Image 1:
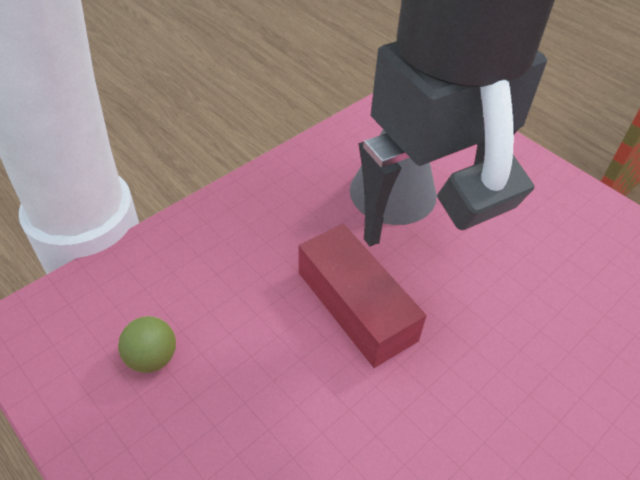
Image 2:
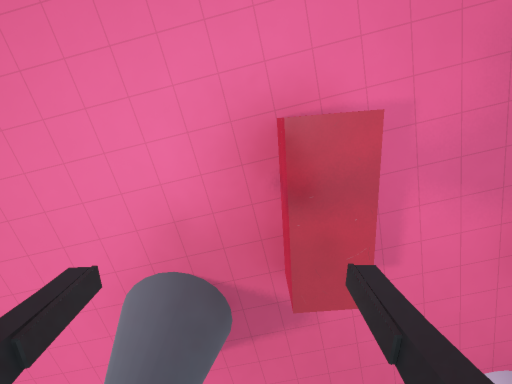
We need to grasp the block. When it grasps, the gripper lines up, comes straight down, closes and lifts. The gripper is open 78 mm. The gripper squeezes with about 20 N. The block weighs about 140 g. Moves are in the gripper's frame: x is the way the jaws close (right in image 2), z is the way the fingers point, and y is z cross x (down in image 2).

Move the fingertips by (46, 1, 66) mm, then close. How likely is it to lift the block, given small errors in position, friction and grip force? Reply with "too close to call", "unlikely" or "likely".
likely

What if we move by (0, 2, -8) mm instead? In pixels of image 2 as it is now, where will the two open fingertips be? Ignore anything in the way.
(86, 298) and (354, 296)

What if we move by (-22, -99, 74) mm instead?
(110, 11) and (268, 10)
